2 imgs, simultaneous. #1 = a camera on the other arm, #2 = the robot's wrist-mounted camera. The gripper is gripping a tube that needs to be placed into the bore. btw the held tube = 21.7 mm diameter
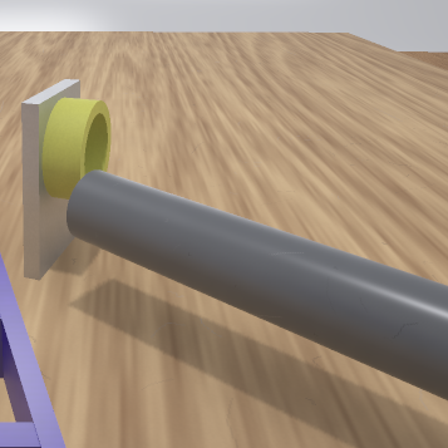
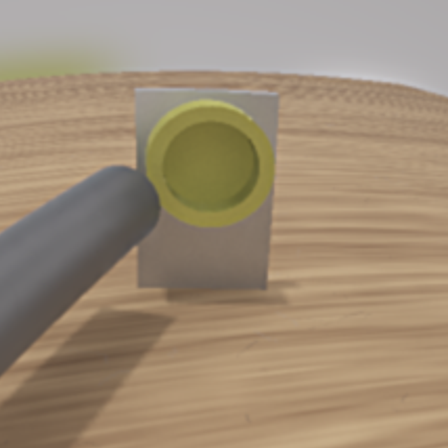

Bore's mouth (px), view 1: [96, 151]
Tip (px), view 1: [90, 204]
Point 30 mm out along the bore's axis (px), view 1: [188, 162]
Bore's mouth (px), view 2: [211, 167]
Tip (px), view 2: [121, 204]
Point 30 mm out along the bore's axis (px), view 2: [225, 195]
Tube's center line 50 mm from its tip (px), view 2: [31, 274]
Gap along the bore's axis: 5.6 mm
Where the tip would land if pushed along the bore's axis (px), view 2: [121, 198]
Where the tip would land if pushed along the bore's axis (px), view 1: [72, 201]

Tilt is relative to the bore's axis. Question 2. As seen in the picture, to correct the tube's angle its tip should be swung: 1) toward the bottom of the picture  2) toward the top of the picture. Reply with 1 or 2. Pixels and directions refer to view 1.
1

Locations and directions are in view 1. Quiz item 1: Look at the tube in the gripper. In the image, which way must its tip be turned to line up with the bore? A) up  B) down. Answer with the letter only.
B

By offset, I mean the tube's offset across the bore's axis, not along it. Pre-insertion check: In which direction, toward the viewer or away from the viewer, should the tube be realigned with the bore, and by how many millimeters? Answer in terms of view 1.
Away from the viewer, 19.0 mm

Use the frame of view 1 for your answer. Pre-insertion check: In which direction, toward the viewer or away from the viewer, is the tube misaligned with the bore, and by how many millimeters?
Toward the viewer, 19.0 mm

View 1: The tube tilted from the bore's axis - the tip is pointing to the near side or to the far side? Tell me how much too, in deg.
Far side, 19.3°

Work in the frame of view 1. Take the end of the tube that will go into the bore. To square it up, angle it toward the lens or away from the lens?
Toward the lens

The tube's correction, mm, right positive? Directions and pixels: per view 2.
23.6 mm

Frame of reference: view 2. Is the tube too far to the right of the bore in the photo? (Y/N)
N
